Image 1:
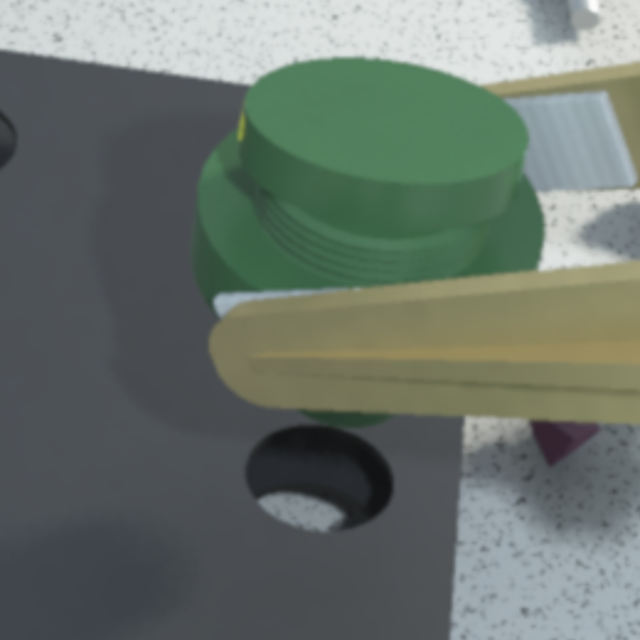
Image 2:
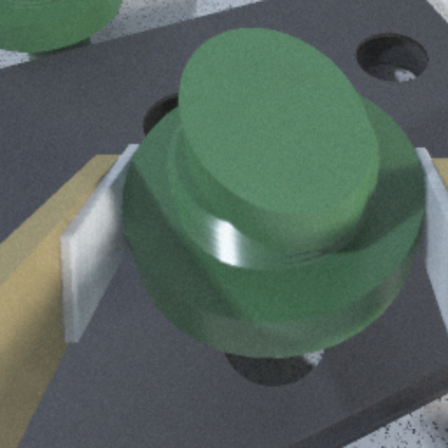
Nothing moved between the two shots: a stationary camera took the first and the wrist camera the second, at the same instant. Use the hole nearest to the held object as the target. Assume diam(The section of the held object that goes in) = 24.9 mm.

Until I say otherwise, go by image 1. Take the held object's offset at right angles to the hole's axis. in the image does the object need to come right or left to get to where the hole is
left
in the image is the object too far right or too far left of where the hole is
too far right
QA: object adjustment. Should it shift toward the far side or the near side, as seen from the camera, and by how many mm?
Near side, 0.9 mm
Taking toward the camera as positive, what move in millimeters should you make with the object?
0.9 mm
